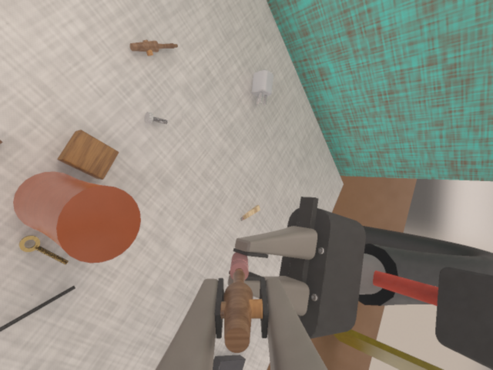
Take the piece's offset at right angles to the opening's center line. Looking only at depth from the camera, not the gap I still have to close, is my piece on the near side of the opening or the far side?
It's on the near side.

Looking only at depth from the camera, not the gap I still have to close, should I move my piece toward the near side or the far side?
Toward the far side.

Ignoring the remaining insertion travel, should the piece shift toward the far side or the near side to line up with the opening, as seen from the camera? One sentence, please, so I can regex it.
It should shift toward the far side.
